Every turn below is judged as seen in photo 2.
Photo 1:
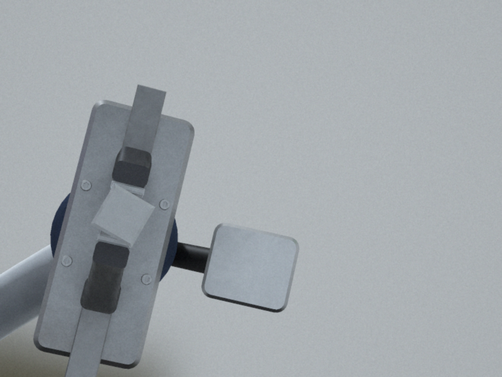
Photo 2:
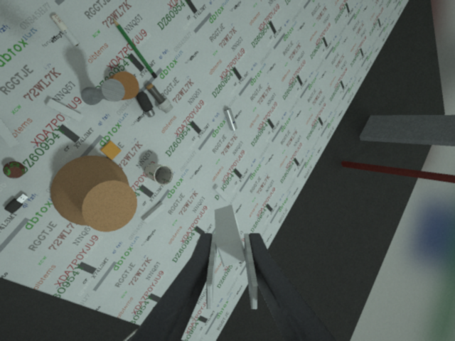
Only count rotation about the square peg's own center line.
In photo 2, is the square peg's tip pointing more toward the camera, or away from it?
away
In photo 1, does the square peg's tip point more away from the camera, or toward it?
toward
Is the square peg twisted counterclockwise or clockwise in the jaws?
counterclockwise
